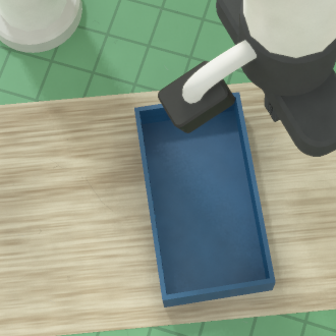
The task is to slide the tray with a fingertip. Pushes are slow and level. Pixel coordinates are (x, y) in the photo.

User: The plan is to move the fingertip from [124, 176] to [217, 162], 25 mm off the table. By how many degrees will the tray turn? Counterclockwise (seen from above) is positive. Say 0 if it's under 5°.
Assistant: -31
